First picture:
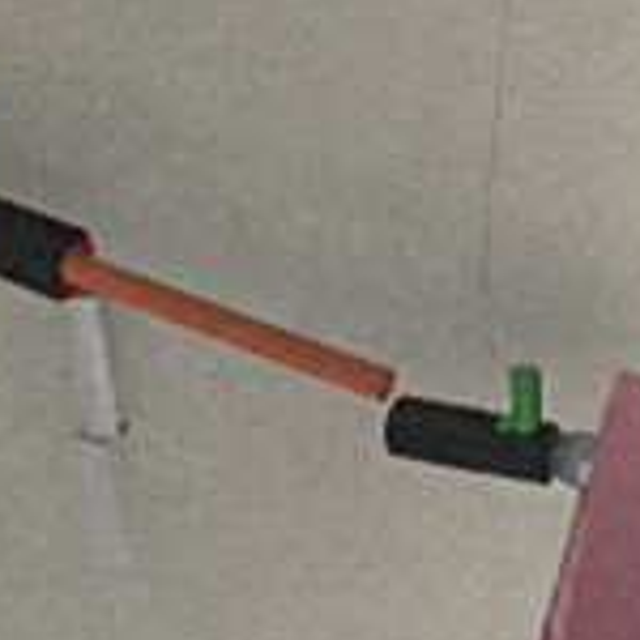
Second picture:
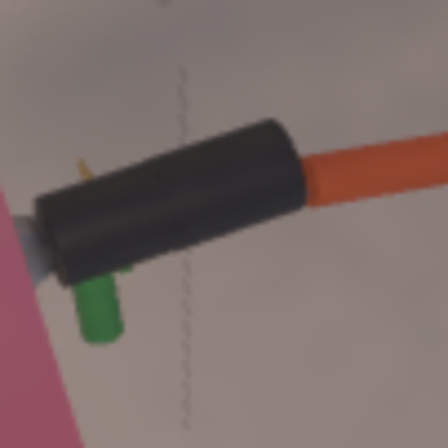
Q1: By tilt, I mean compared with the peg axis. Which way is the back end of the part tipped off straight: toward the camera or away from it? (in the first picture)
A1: The back end is tipped toward the camera.
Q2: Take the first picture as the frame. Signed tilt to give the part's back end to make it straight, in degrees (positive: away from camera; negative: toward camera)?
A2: +6°
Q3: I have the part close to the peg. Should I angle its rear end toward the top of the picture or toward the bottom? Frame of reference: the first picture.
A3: Bottom
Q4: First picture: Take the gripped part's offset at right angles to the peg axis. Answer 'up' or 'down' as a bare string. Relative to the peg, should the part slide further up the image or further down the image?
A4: up
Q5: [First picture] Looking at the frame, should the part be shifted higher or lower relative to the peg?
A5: Higher
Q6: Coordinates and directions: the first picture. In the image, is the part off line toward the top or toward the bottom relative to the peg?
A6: Toward the bottom
